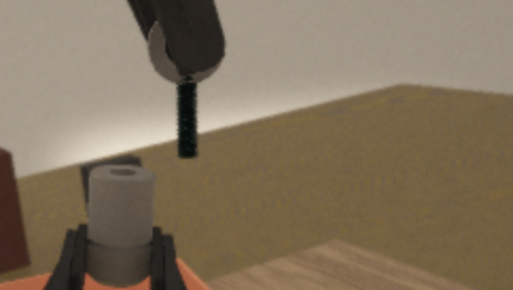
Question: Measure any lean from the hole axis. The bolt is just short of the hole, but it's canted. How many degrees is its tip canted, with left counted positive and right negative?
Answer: -5°

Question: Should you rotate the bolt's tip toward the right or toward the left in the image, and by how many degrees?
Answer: Toward the left, 5°

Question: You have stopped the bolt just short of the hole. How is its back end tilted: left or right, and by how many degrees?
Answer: Left, 5°

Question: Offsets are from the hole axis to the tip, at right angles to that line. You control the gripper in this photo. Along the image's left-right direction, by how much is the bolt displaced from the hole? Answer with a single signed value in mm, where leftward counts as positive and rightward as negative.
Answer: -13.8 mm

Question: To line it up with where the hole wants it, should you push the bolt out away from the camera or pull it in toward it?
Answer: Pull in
